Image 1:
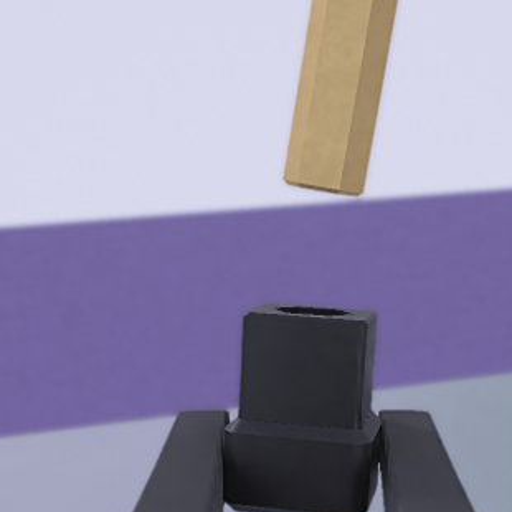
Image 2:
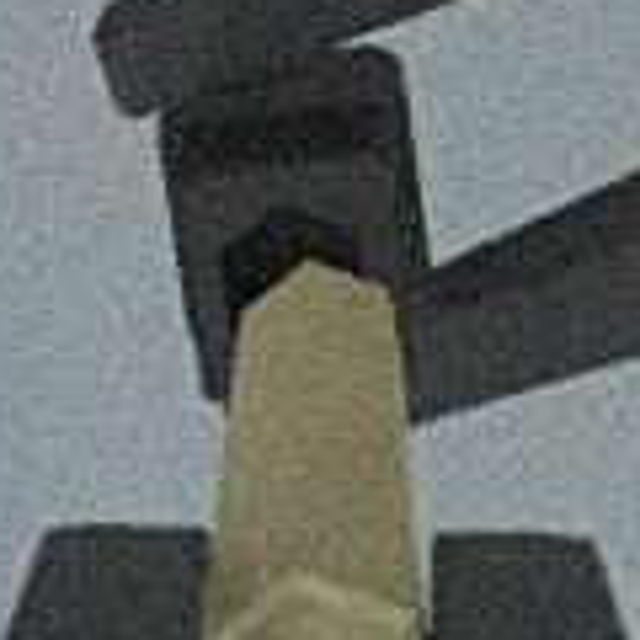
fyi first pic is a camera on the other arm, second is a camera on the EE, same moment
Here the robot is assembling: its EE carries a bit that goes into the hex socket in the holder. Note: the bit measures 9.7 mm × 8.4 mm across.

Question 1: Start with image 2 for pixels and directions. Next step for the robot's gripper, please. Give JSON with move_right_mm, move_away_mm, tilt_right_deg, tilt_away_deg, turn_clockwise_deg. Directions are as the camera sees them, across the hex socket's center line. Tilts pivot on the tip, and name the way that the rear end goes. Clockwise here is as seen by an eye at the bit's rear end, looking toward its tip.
{"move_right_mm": -1.7, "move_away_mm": 0.8, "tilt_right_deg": 0, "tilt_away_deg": 7, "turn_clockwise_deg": 2}
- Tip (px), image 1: (322, 191)
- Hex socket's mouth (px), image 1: (313, 311)
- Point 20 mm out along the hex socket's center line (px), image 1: (323, 141)
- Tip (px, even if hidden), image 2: (322, 341)
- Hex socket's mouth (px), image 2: (294, 280)
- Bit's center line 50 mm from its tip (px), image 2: (319, 571)
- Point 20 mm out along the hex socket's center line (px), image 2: (290, 386)
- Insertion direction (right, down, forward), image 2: [-0.02, -0.35, 0.94]
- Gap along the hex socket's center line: 14 mm
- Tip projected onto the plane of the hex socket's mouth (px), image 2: (323, 268)
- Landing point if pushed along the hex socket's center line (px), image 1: (314, 312)
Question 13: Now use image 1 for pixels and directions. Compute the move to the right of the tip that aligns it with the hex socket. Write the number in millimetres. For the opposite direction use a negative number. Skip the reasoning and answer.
0
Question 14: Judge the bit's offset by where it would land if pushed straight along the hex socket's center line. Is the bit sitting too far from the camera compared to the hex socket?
No
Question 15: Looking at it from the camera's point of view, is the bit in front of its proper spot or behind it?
front
